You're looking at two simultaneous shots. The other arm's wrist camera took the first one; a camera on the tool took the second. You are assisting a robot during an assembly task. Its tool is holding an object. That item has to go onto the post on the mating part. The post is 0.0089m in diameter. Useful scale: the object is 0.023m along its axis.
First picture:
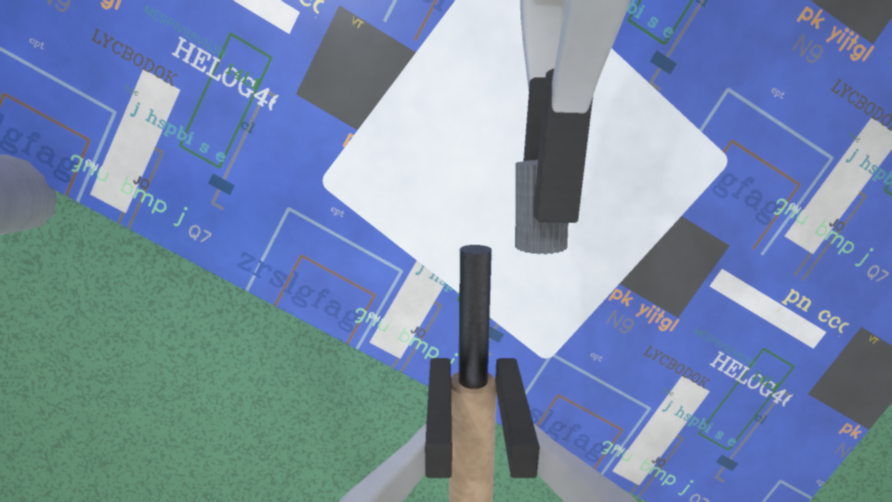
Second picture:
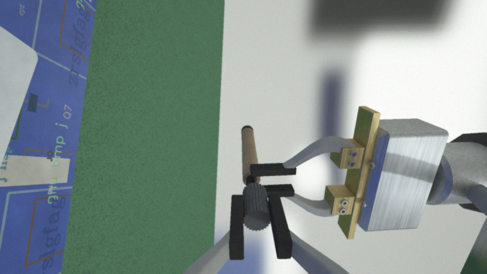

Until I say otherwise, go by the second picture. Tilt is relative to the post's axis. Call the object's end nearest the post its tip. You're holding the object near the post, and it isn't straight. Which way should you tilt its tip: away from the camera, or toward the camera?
away
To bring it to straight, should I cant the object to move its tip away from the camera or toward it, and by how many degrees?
Tip away from the camera, 2°
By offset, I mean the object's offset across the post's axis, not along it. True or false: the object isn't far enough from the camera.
True
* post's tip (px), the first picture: [475, 248]
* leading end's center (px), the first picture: [540, 246]
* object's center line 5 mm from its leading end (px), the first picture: [541, 229]
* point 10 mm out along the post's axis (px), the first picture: [476, 213]
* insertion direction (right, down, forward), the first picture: [0.00, 0.96, 0.28]
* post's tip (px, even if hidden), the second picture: [254, 215]
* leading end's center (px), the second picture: [254, 192]
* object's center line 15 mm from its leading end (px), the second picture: [256, 209]
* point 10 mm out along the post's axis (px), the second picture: [255, 227]
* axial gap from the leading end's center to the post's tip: 0 mm
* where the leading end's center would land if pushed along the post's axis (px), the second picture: [254, 191]
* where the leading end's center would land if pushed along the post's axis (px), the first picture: [540, 248]
